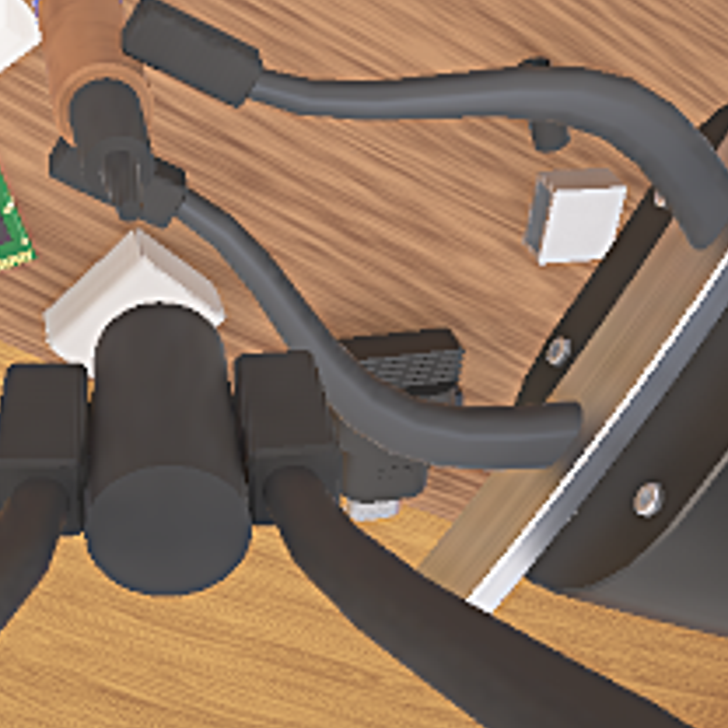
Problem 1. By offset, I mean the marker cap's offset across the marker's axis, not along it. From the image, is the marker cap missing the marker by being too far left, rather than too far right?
Yes
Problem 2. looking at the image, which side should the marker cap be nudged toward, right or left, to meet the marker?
right
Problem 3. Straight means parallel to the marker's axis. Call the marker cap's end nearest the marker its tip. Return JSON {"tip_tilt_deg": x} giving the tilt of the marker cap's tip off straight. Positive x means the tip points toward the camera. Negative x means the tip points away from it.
{"tip_tilt_deg": -10}
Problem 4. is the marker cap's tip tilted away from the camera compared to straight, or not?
yes
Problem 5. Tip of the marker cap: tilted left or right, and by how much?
Right by 5°
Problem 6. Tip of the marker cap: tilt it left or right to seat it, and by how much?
Left by 5°
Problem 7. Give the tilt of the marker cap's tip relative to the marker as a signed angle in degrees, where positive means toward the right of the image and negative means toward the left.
+5°
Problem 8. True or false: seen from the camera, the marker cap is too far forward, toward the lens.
False
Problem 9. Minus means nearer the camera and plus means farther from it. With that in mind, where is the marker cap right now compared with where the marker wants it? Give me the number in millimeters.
+4 mm
